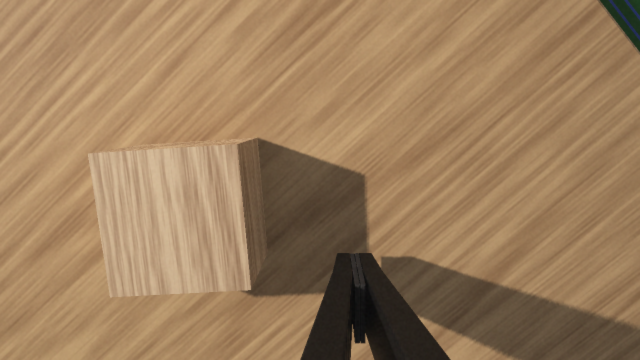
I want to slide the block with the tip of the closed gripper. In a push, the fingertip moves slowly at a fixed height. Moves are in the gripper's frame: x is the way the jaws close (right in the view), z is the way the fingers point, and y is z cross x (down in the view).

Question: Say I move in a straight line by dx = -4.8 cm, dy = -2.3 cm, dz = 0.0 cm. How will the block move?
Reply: It slides along with almost no turn.

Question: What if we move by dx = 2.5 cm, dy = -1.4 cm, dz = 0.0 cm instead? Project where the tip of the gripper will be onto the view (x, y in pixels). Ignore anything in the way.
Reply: (417, 244)
